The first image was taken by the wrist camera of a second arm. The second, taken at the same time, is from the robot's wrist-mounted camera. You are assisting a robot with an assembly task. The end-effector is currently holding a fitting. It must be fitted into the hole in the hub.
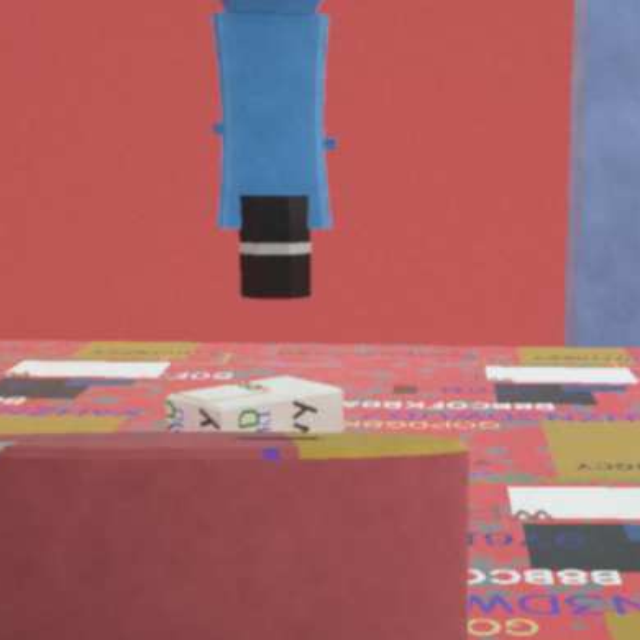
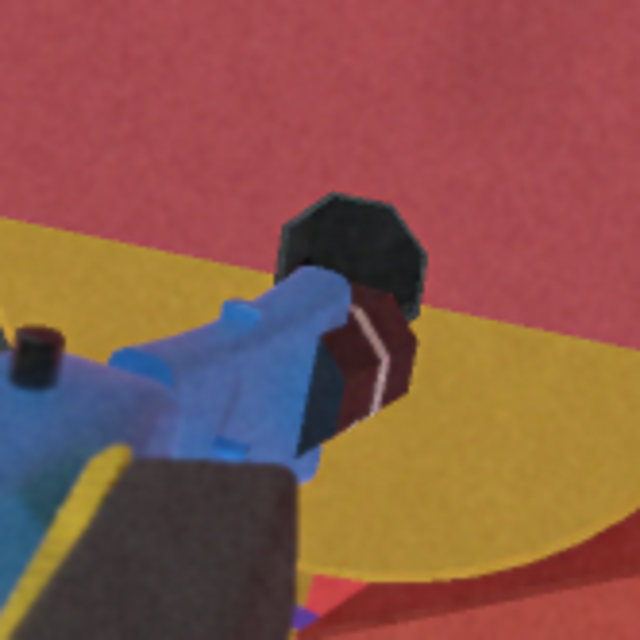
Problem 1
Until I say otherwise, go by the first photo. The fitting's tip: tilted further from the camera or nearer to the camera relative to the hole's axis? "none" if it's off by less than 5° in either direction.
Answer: further

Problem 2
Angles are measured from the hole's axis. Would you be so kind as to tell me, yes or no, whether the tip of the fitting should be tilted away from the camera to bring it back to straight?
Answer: No

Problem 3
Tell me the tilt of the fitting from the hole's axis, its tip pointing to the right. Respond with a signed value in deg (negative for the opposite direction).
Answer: 1

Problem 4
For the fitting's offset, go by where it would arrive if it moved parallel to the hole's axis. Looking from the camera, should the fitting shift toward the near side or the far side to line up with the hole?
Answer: Near side

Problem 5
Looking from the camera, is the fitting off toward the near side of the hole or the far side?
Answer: Far side
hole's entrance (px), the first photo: [278, 438]
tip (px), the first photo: [276, 295]
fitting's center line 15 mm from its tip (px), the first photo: [273, 130]
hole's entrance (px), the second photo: [350, 270]
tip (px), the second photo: [356, 347]
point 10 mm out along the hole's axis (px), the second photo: [304, 320]
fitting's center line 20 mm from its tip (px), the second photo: [175, 441]
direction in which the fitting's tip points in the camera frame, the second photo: [0.34, -0.02, 0.94]
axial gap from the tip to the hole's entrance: 13.1 mm
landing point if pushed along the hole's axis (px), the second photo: [413, 280]
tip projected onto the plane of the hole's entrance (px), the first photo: [275, 437]

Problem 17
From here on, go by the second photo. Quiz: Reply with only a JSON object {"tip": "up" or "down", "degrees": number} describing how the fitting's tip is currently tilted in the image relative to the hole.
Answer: {"tip": "down", "degrees": 3}

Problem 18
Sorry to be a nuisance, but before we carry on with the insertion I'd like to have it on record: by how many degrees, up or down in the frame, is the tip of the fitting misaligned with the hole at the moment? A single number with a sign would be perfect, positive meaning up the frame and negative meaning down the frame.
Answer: -3°
